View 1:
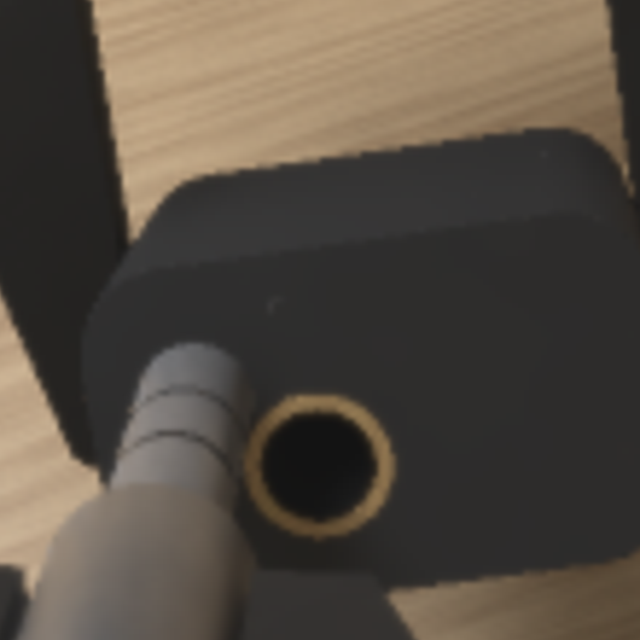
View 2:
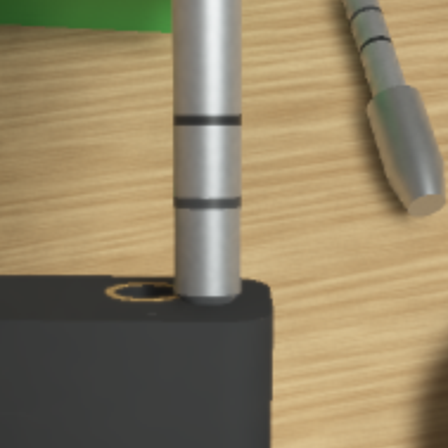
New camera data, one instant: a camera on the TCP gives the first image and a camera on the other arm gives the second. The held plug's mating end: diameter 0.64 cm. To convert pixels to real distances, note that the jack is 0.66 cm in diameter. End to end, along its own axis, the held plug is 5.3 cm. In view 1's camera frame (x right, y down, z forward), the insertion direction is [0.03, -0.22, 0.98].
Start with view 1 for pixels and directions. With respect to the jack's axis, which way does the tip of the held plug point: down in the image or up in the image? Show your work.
Tip at [196, 393]
30 mm back along its center line: [150, 585]
If it were straight, that would be at [136, 545]
The difference has a component of 40.7 px down in the image
At about 20.83 px/mm, that's 40.7 / 20.83 = 2.0 mm
Its rear end leans asin(2.0 / 30) = 4° that way, so its tip points up in the image
Answer: up
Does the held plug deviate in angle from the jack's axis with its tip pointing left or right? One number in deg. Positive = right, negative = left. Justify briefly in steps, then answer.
Tip at [196, 393]
30 mm back along its center line: [150, 585]
If it were straight, that would be at [136, 545]
The difference has a component of 13.2 px right
At about 21.64 px/mm, that's 13.2 / 21.64 = 0.6 mm
Its rear end leans asin(0.6 / 30) = 1° that way, so its tip points left
Answer: -1
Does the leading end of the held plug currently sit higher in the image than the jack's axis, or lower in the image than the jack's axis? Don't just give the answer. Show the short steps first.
Tip at [196, 393], jack at [318, 465]
Gap along the axis ≈ 0.3 mm
Pushed straight in, it lands at [197, 392]
Its miss has a component of 72.3 px up in the image
Scale that way ≈ 17.29 px/mm
Offset = 72.3 / 17.29 = 4.2 mm
Answer: higher
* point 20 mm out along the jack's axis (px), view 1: [297, 569]
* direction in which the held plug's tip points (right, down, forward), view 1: [0.01, -0.28, 0.96]
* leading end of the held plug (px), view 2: [207, 301]
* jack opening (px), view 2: [147, 291]
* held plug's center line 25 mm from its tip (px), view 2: [206, 30]
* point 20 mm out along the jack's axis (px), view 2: [145, 86]
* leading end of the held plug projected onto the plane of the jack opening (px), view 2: [207, 304]
